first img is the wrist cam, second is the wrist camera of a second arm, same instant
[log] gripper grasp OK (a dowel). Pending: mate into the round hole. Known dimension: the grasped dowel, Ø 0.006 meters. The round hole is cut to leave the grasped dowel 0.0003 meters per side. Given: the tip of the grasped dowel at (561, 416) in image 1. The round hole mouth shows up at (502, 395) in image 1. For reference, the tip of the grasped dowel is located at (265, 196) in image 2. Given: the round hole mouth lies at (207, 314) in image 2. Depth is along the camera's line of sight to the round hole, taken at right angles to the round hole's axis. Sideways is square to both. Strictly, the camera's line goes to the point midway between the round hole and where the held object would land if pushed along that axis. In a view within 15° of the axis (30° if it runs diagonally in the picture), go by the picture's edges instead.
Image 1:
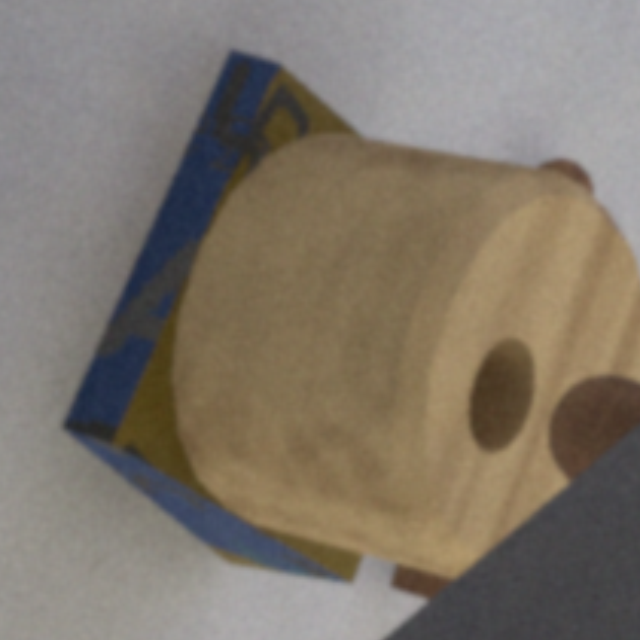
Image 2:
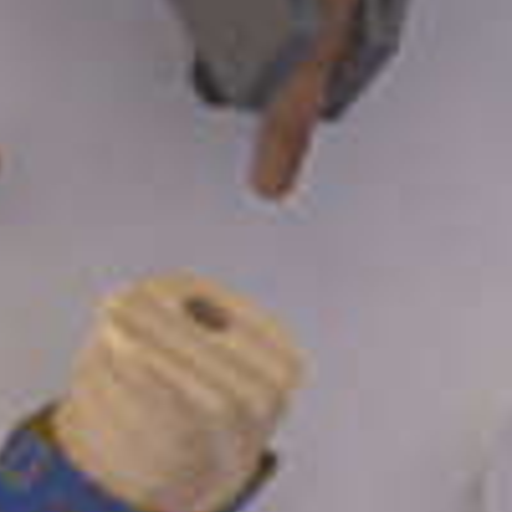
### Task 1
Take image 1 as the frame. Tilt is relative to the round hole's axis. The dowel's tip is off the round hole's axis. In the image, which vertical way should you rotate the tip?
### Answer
Down

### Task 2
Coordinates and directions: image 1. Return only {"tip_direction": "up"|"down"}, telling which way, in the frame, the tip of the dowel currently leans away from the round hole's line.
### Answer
{"tip_direction": "up"}

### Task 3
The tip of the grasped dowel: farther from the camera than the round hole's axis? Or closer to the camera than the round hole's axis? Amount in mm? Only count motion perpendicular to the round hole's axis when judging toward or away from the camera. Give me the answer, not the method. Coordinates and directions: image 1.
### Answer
Closer, 11.9 mm

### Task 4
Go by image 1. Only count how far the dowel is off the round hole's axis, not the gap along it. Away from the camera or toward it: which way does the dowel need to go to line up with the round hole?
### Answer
away
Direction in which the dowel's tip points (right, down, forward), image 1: [-0.83, -0.22, 0.51]
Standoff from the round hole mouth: 11.3 mm
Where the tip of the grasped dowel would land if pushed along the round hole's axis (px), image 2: (229, 270)
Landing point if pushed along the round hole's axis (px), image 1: (384, 376)

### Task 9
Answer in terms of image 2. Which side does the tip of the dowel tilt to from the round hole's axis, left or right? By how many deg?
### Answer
Right, 6.4°
